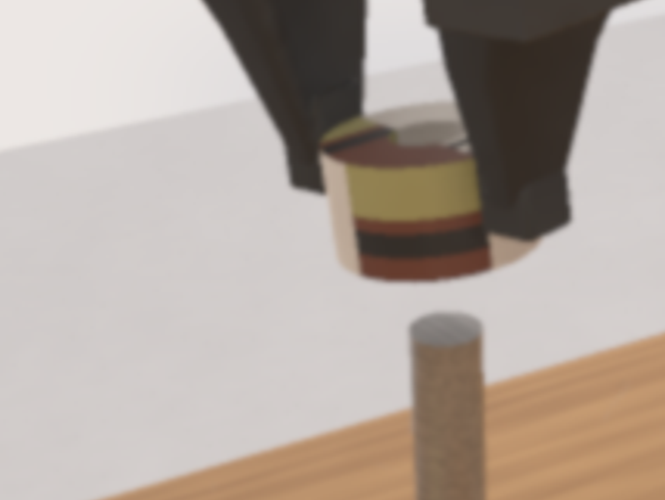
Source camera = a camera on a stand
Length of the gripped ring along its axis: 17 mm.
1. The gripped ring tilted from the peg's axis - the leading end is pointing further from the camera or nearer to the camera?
Nearer
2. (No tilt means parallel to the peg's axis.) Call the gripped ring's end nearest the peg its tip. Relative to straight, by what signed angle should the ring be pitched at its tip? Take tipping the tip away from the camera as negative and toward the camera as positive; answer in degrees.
-5°
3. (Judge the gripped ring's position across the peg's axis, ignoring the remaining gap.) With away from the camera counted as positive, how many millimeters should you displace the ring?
-6.8 mm
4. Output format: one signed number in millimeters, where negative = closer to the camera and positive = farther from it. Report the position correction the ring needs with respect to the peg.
-6.8
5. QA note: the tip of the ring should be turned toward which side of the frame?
Left
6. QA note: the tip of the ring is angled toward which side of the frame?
Right
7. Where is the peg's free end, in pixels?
(445, 328)
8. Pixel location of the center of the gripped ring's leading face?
(442, 243)
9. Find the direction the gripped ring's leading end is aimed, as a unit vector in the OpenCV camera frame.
[0.07, 0.94, 0.34]
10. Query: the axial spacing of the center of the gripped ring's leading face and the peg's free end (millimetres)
10.0
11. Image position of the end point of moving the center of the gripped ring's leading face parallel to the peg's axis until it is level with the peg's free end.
(444, 306)
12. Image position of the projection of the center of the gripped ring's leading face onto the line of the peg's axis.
(443, 264)
